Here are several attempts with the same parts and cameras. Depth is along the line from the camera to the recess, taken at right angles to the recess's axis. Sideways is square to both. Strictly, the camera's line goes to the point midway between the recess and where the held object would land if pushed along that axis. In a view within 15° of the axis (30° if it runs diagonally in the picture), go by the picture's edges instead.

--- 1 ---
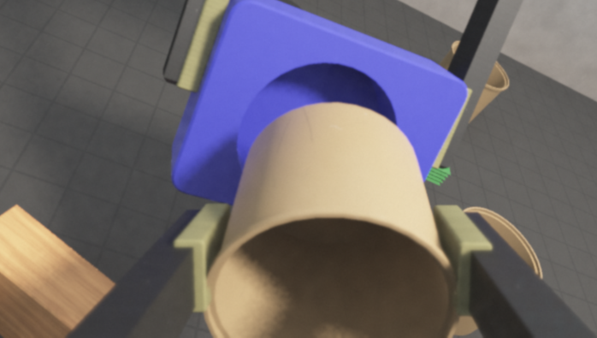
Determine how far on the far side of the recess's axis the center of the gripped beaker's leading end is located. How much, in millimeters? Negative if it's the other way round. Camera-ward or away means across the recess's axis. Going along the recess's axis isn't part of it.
+2.6
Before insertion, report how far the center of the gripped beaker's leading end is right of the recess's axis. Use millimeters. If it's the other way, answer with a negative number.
-2.4
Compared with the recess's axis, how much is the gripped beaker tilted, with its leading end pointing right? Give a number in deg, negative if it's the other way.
+16
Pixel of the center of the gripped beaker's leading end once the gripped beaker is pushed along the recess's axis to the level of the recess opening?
(316, 151)
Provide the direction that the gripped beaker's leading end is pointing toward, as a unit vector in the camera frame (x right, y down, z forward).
[0.03, -0.52, 0.85]

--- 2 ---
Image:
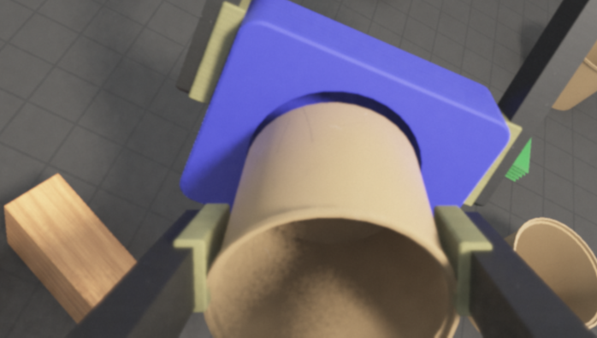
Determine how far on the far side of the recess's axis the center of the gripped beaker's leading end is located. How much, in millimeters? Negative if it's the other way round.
+0.1
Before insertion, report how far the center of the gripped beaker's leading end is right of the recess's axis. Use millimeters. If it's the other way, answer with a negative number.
-0.6
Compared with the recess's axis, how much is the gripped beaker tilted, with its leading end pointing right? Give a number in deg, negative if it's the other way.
0
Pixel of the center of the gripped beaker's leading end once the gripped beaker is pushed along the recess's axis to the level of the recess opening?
(331, 169)
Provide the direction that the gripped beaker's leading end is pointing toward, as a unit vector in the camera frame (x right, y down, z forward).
[0.03, -0.52, 0.85]

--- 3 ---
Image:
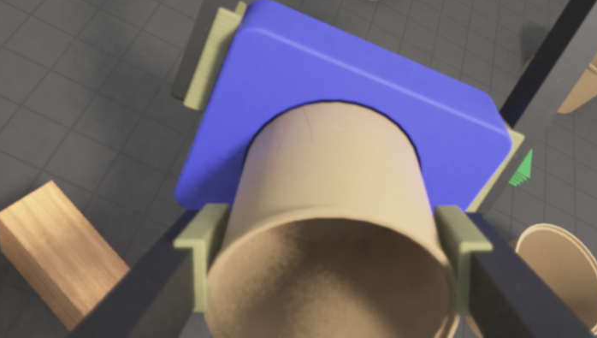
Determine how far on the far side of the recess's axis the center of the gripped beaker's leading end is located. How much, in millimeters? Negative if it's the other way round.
0.0
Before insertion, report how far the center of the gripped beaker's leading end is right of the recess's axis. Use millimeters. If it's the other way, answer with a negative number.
0.0
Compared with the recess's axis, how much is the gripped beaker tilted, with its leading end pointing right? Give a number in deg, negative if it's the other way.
0
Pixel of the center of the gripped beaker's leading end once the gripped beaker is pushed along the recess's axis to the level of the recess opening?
(331, 178)
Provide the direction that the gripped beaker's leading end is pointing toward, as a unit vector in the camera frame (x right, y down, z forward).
[0.03, -0.52, 0.85]

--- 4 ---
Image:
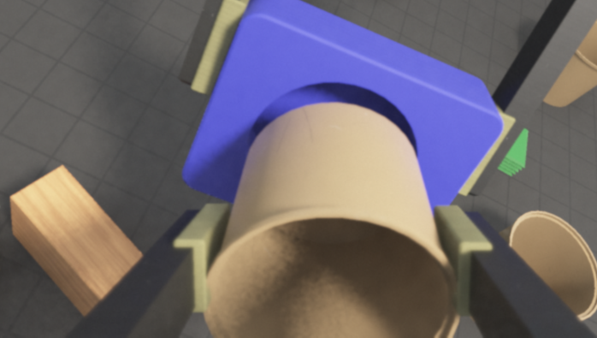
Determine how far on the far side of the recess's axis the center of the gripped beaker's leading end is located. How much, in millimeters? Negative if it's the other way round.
0.0
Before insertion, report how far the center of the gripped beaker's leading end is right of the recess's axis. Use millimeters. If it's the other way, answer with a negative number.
0.0
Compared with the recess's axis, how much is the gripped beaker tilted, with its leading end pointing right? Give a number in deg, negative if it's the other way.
0
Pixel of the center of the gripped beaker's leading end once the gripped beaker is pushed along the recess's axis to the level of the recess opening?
(331, 159)
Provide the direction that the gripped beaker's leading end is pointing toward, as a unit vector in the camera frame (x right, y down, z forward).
[0.03, -0.52, 0.85]

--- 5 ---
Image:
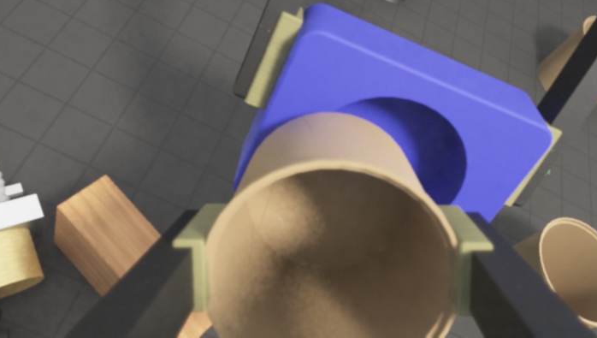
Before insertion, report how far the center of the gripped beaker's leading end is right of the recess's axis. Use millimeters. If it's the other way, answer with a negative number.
-17.6
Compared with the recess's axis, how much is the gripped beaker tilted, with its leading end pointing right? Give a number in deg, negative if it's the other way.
-2
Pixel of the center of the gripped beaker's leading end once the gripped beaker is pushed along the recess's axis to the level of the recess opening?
(328, 172)
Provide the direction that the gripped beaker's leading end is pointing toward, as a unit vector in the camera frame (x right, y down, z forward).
[0.02, -0.28, 0.96]

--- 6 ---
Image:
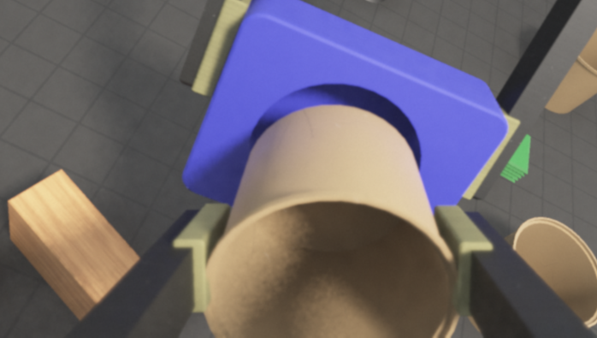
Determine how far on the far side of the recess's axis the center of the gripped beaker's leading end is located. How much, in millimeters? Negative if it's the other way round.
+2.8
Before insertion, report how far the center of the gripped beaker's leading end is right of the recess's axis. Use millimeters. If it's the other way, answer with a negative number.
-0.9
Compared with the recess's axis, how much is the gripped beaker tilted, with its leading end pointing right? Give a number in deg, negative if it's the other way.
0
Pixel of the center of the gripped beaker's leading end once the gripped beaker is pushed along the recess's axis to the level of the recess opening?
(331, 168)
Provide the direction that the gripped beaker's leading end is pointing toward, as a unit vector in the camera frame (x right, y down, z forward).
[0.03, -0.45, 0.89]

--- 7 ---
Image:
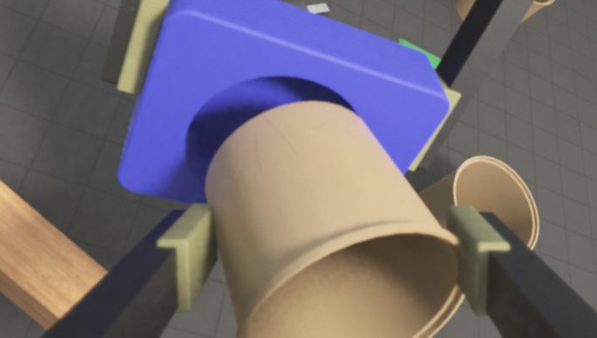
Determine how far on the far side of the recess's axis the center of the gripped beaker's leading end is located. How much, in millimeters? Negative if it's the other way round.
+3.5
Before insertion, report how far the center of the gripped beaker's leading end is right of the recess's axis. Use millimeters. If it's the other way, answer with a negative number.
+4.5
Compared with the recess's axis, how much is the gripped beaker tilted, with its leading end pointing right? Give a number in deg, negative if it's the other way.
-14
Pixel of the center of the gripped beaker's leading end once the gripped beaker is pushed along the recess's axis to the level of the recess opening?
(291, 157)
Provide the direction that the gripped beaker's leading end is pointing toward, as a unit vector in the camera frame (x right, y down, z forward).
[-0.33, -0.60, 0.73]
